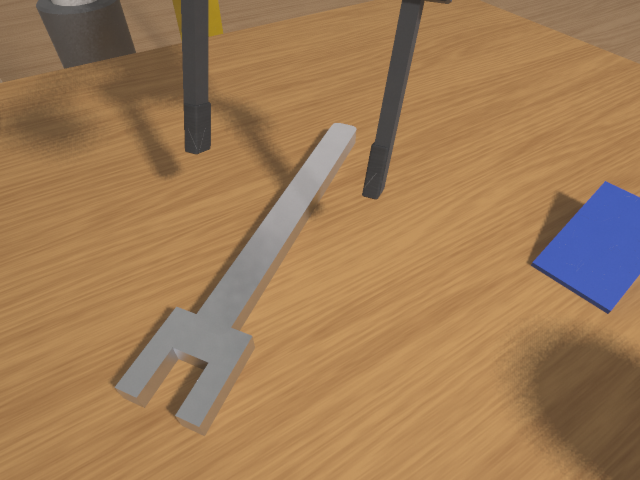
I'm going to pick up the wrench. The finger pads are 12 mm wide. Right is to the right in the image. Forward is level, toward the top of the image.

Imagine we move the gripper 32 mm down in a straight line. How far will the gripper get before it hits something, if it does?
All the way
